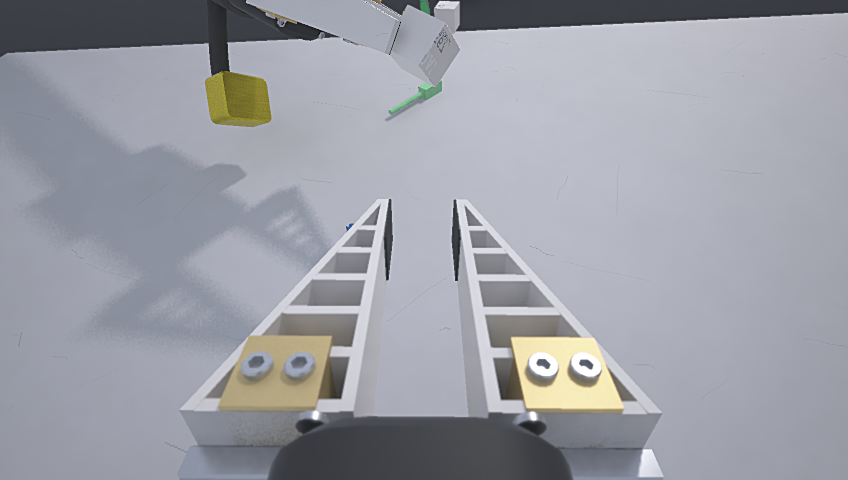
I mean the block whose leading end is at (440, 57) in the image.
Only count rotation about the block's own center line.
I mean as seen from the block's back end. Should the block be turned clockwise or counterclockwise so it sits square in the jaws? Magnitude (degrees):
Clockwise, 20°

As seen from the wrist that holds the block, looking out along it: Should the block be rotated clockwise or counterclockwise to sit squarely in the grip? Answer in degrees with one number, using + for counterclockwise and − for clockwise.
-20

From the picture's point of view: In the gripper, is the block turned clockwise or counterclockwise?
Clockwise

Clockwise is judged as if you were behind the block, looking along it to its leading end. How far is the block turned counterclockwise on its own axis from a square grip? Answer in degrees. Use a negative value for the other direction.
20

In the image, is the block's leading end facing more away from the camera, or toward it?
Toward
